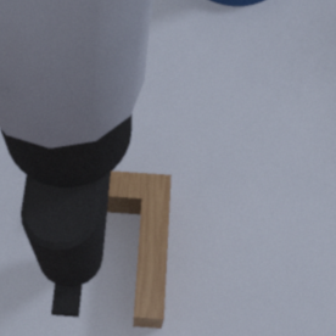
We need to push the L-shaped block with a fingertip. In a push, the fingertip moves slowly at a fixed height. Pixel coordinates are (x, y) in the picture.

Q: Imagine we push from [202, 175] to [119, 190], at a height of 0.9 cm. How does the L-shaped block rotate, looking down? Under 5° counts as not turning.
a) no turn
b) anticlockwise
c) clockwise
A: b
